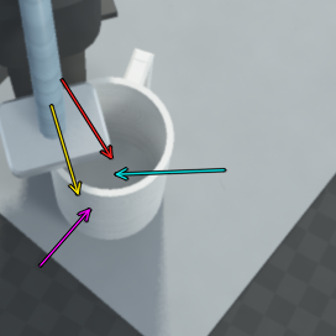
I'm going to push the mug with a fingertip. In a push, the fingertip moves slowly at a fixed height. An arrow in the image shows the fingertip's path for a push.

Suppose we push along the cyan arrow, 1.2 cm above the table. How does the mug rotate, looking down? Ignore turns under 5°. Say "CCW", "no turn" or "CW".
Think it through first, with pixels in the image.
The push goes from (224, 170) to (116, 174).
In the image, it goes mostly left.
The center of mass is at (112, 157). Projected to the push's height, it's at (112, 172).
The push's line passes through the center of mass.
Pushing left, through the center of mass, slides it with almost no turn.
Answer: no turn
